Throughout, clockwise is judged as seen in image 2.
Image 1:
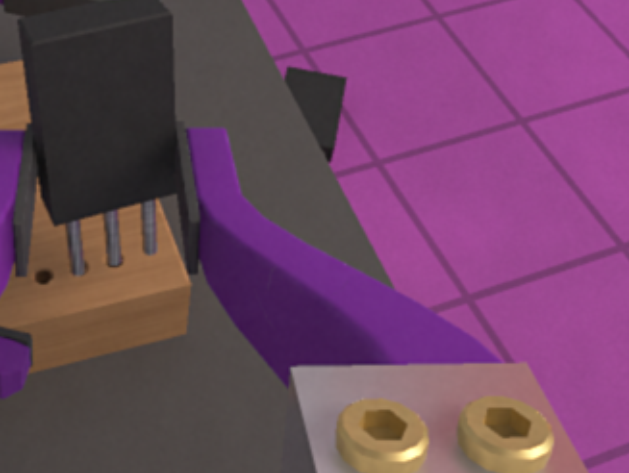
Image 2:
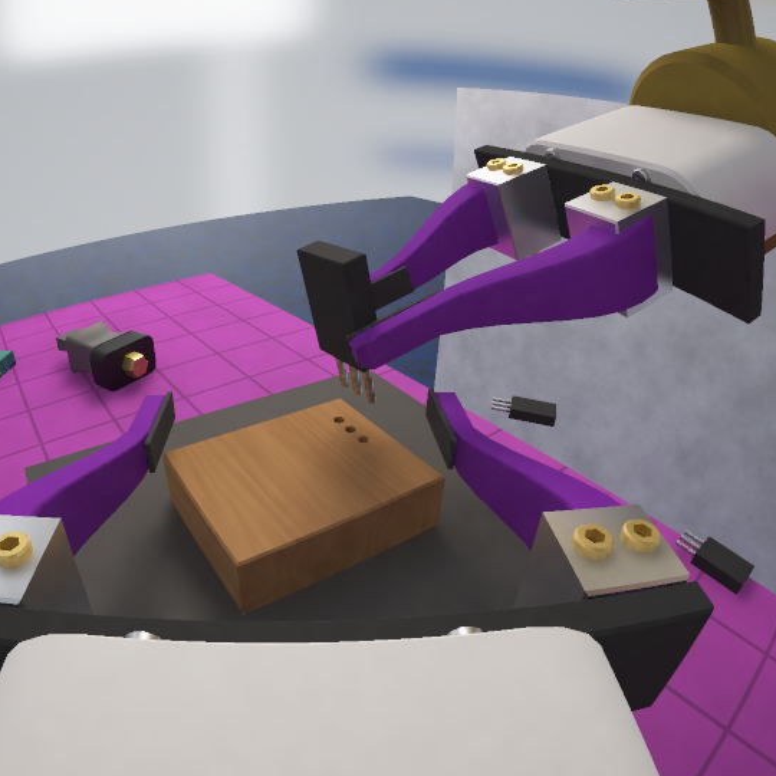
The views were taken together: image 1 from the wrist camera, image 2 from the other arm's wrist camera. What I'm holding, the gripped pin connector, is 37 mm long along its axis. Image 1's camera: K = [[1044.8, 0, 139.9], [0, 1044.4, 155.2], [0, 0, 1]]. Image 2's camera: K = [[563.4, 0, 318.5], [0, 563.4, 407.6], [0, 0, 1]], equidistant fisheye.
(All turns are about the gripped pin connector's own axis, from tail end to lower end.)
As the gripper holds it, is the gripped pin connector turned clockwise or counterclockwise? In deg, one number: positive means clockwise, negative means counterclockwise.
-18
